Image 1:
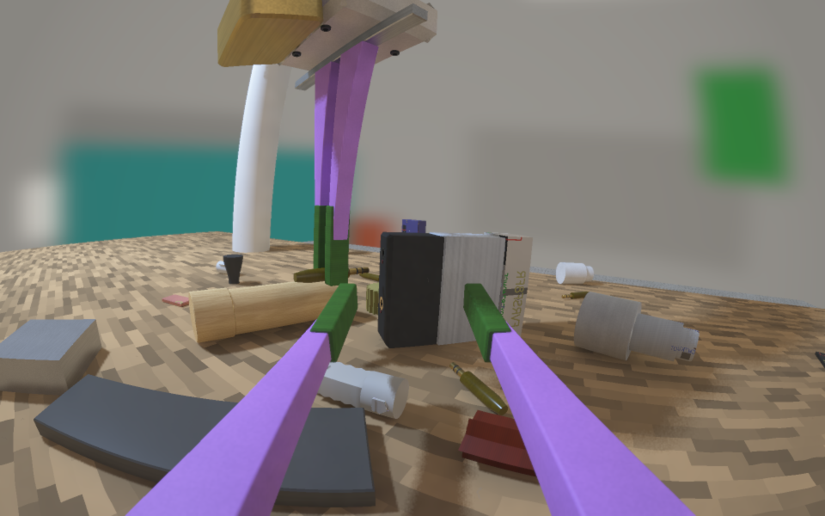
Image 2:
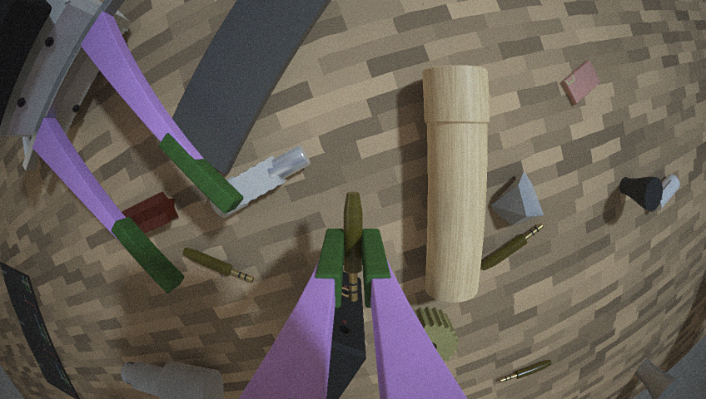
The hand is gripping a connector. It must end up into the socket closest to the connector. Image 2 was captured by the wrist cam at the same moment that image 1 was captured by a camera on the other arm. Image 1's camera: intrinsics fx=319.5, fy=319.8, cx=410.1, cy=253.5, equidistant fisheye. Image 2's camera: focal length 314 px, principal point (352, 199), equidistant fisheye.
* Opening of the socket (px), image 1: (383, 252)
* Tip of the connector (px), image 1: (368, 269)
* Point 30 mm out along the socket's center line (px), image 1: (329, 252)
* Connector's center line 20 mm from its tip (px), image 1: (336, 273)
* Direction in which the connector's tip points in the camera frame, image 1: [0.74, -0.06, 0.67]
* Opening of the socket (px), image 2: (344, 329)
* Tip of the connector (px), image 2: (353, 300)
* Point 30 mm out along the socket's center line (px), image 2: (378, 266)
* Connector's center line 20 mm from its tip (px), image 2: (353, 255)
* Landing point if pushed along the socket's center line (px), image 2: (344, 315)
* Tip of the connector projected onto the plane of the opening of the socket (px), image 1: (382, 269)

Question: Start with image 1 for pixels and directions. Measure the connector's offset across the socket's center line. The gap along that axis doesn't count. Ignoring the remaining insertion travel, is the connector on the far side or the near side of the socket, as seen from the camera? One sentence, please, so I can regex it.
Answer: It is on the far side.

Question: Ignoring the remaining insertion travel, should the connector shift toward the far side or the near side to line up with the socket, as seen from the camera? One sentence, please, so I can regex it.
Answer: It should shift toward the near side.

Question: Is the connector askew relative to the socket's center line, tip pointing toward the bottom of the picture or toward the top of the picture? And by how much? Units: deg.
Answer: 4° up

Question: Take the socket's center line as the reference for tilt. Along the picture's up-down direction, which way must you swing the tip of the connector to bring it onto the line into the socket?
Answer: Downward

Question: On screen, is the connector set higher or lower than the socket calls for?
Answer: lower

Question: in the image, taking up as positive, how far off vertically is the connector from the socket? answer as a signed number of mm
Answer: -9.5 mm

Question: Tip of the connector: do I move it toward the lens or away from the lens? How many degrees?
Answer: Toward the lens, 24°

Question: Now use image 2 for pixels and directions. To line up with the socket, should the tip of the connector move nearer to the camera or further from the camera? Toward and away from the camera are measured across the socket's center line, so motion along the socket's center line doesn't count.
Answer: Nearer

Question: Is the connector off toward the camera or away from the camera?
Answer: away from the camera

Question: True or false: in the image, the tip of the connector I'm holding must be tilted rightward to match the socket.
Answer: False
